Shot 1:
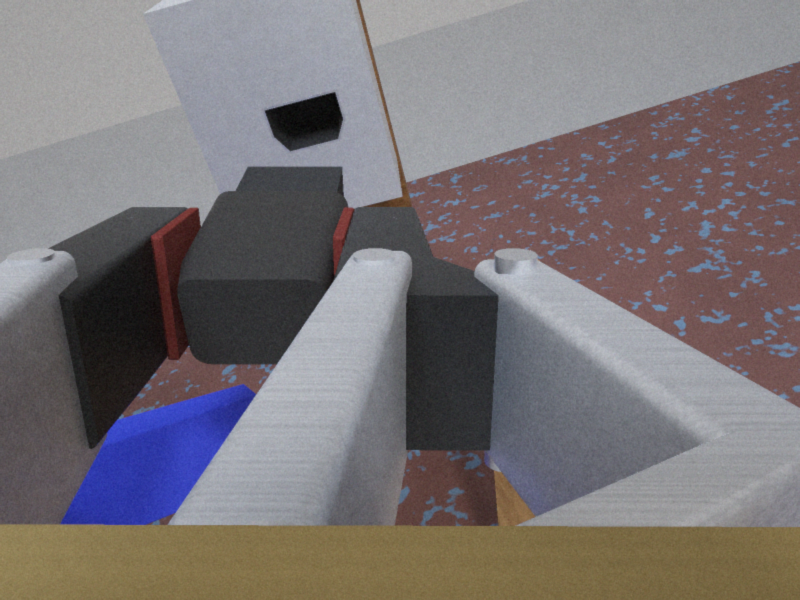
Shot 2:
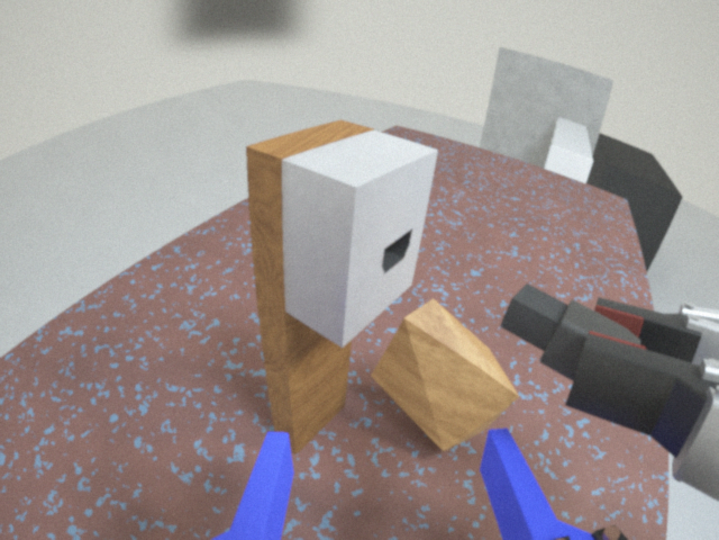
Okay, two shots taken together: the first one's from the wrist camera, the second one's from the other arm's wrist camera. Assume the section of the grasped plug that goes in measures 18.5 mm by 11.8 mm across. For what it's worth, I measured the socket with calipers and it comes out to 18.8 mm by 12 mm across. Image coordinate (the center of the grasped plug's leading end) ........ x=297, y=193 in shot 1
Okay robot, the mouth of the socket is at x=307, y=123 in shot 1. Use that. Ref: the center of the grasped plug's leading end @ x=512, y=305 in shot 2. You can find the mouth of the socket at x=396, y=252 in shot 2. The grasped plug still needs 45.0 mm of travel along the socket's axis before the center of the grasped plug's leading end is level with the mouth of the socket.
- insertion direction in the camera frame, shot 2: [-0.80, -0.41, 0.43]
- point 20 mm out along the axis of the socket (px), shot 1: x=301, y=151

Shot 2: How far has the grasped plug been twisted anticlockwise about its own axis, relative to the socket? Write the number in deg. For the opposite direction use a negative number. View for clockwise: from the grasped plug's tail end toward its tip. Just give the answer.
-13
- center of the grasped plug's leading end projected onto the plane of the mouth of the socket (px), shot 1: x=310, y=121
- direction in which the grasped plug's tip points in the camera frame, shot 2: [-0.76, -0.44, 0.48]
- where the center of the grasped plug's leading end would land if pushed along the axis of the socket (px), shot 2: x=398, y=250
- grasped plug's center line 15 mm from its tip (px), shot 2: x=552, y=327

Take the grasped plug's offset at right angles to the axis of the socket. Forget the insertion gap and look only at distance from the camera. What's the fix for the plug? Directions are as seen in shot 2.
Move it toward the camera.

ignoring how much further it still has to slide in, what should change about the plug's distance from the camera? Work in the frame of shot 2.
make it closer
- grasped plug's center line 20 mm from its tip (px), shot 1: x=282, y=242

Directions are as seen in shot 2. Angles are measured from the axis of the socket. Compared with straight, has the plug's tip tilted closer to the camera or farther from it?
Farther from the camera.

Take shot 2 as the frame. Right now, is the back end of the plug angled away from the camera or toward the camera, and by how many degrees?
Toward the camera, 3 degrees

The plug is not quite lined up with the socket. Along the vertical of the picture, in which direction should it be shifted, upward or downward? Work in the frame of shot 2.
Downward
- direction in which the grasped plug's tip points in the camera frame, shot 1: [0.01, -0.56, 0.83]

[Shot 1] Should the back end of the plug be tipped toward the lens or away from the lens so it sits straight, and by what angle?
Toward the lens, 2°

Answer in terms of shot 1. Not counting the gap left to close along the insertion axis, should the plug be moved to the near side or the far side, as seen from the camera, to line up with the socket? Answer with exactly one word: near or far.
far

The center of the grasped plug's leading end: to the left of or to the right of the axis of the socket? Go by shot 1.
right
